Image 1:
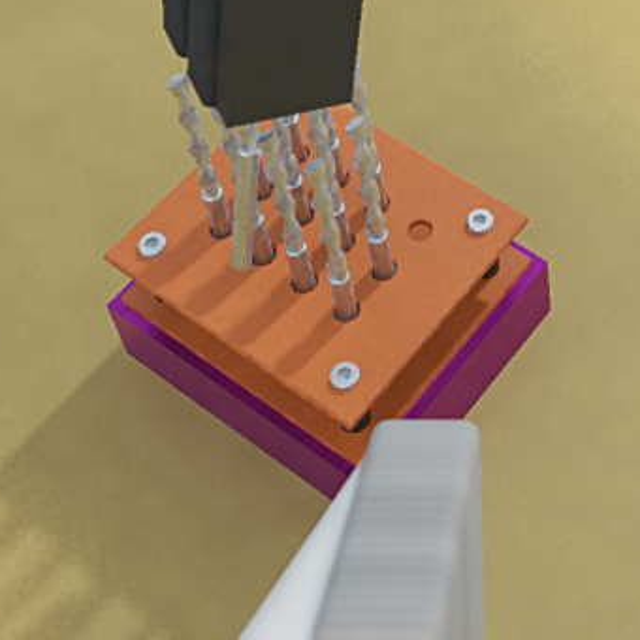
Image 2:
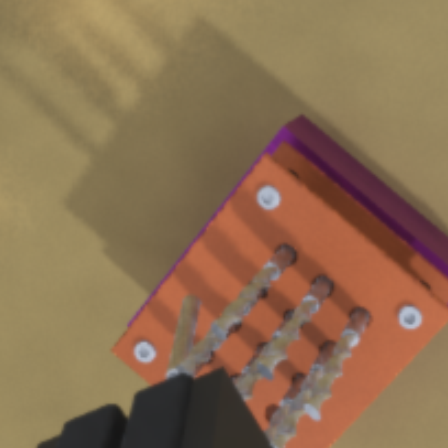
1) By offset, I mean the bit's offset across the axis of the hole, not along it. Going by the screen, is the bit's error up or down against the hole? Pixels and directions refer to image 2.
The error is up on the screen.
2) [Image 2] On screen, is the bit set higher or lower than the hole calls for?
higher
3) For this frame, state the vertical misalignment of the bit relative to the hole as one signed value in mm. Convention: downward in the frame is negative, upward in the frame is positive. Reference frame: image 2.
+25 mm
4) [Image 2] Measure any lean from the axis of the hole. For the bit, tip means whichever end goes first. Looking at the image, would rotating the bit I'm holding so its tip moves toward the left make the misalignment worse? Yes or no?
Yes
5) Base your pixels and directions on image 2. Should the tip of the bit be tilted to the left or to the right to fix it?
The tip should be tilted to the right.
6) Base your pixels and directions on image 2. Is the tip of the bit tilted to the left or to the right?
The tip is tilted to the left.
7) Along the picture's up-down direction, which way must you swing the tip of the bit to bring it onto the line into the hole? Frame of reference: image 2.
Downward
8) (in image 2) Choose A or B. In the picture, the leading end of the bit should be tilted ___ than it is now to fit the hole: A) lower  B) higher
A
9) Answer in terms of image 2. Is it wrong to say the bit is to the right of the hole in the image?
Yes
